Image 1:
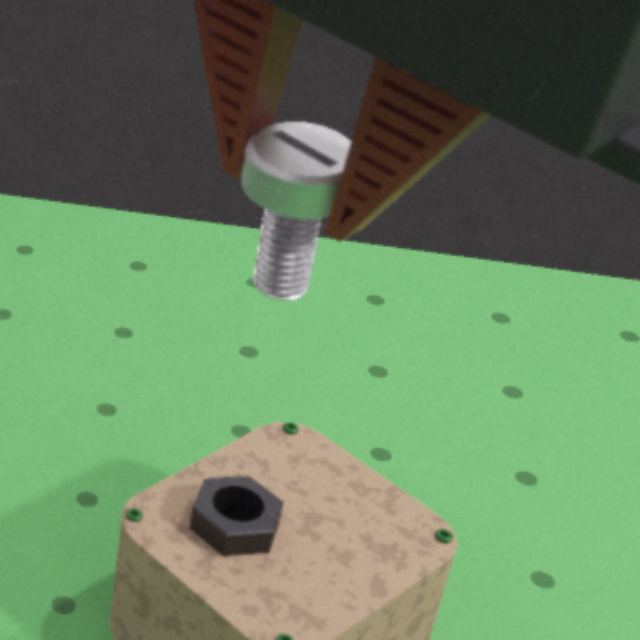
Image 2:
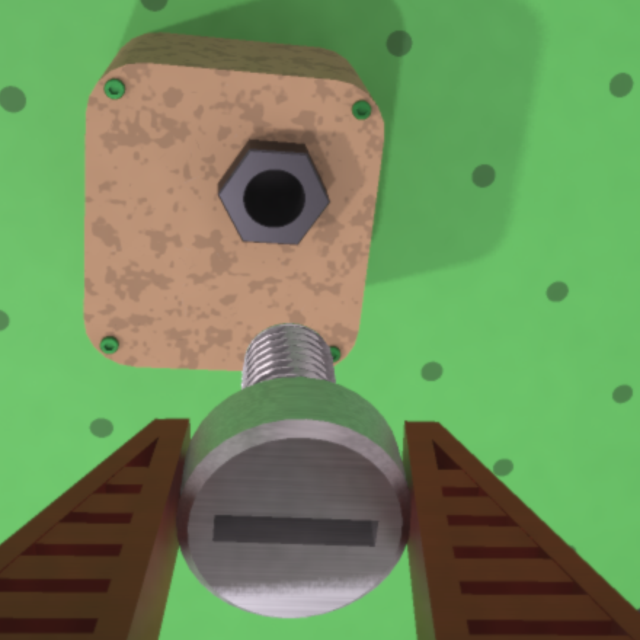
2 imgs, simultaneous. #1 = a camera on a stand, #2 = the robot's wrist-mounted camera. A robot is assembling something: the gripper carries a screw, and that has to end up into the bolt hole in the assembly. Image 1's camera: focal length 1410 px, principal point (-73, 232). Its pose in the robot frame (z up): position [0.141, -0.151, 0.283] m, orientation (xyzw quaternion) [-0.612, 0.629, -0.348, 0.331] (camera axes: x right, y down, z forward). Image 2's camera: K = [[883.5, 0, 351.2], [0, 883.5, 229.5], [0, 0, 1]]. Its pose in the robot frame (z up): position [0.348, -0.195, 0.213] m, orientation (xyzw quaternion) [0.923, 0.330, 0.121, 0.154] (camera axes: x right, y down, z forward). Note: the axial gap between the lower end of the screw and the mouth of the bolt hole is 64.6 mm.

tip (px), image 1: (280, 285)
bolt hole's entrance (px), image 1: (238, 503)
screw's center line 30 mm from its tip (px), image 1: (300, 169)
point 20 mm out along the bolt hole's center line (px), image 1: (249, 440)
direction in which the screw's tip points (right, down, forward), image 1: [0.01, 0.81, 0.58]
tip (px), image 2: (287, 361)
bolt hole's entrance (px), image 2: (274, 198)
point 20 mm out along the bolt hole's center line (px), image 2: (278, 235)
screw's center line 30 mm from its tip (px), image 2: (294, 498)
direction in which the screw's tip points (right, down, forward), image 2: [-0.09, -0.32, 0.94]
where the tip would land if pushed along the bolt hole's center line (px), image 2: (270, 199)
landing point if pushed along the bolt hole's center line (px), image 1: (241, 505)
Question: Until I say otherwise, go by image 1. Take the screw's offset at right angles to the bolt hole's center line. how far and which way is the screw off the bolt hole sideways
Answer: 0.7 mm right
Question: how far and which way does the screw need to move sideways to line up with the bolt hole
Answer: 0.7 mm left
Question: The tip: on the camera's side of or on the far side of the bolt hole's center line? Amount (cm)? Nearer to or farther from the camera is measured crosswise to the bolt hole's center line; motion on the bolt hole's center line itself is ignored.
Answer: camera's side, 0.03 cm
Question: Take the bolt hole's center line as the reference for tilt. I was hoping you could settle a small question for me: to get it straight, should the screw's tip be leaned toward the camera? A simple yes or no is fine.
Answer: Yes
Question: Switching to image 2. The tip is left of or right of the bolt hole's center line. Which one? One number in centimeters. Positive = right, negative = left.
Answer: -0.08
